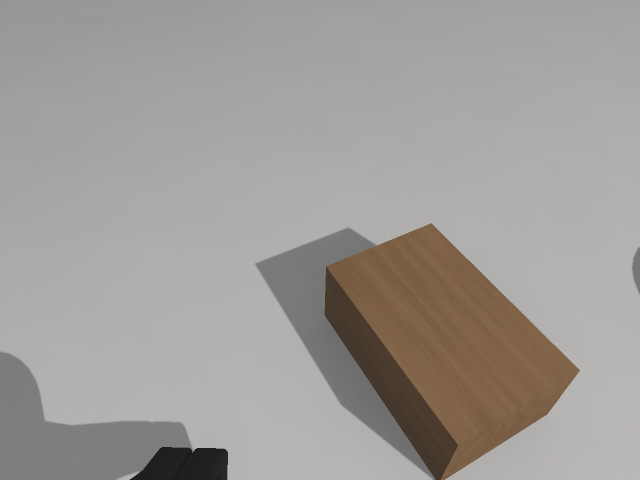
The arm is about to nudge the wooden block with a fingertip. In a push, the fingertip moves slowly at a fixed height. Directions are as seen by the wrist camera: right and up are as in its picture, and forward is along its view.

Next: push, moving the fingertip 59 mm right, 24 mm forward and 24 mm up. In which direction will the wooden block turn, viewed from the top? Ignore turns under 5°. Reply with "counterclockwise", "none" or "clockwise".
none

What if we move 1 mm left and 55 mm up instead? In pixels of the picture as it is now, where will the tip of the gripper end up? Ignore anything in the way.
(189, 260)
